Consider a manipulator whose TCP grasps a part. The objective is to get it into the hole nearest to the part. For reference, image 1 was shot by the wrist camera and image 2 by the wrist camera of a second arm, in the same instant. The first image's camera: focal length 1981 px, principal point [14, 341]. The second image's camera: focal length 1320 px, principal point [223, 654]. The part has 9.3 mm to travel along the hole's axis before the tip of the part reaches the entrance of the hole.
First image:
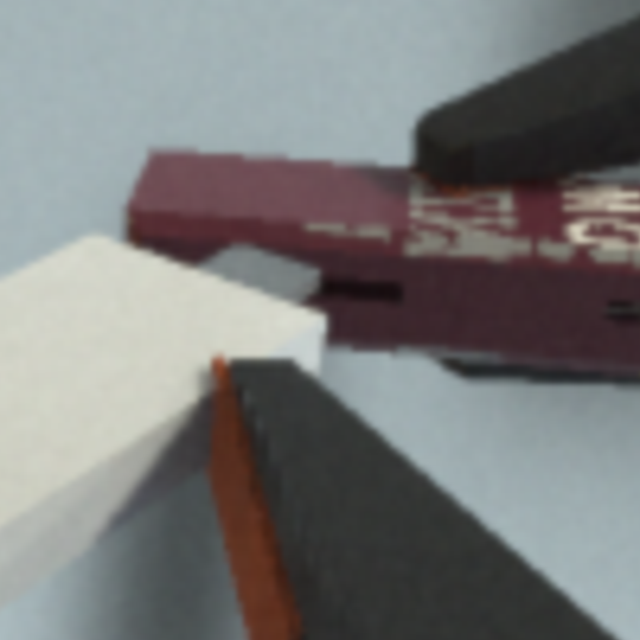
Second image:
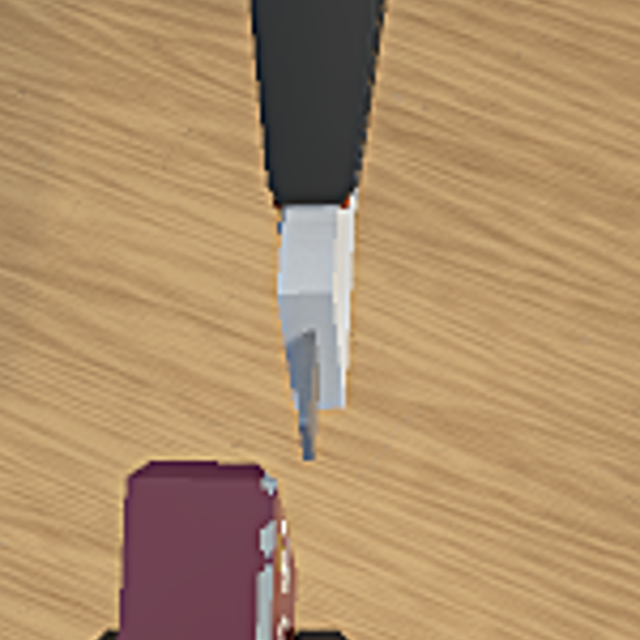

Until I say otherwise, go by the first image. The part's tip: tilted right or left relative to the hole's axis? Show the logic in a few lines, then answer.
Tip at [281, 264]
30 mm back along its center line: [23, 413]
If it were straight, that would be at [237, 462]
The difference has a component of 222.8 px left
At about 18.3 px/mm, that's 222.8 / 18.3 = 12.2 mm
Its tail end leans asin(12.2 / 30) = 24° that way, so its tip points right
Answer: right
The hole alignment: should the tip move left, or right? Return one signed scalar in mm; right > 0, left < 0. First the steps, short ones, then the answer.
Tip at [281, 264], hole at [353, 289]
Gap along the axis ≈ 9.3 mm
Pushed straight in, it lands at [292, 218]
Its miss has a component of 72.9 px left
Scale that way ≈ 14.11 px/mm
Offset = 72.9 / 14.11 = 5.2 mm
Answer: 5.2
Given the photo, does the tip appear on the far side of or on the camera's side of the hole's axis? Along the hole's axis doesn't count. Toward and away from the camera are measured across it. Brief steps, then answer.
The first image: tip at [281, 264], hole at [353, 289]
The second image: tip at [306, 443], hole at [244, 534]
Let g be the gap along the axis, d the offset away from the first image's camera, and s the offset to the right in the first image
s ≈ -5.2 mm
In the first image it looks -1.1 mm out along the axis: 0.37 g + 0.93 d + 0.05 s = -1.1
In the second image it looks 8.6 mm out along the axis: 0.99 g - 0.02 d + 0.14 s = 8.6
Solving: g = 9.3 mm, d = -4.6 mm
Answer: camera's side
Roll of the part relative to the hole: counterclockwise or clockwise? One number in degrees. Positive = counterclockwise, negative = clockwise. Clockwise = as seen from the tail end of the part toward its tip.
-5
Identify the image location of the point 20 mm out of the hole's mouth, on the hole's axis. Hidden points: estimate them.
[338, 405]
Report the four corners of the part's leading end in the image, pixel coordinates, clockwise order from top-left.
[246, 245], [320, 270], [318, 283], [244, 257]
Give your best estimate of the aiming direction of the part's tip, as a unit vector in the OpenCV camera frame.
[0.58, -0.31, 0.75]
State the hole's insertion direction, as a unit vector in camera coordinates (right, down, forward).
[0.20, -0.39, 0.90]
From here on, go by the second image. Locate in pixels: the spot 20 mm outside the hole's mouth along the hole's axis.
[253, 313]
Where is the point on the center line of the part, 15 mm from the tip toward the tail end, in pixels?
[314, 318]
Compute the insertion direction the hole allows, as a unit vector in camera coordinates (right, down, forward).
[-0.04, 1.00, -0.05]
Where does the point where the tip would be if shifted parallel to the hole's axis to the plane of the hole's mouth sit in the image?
[302, 543]
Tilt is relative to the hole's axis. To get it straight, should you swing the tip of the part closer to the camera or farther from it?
farther
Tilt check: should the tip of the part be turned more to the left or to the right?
right
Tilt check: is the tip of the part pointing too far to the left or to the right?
left
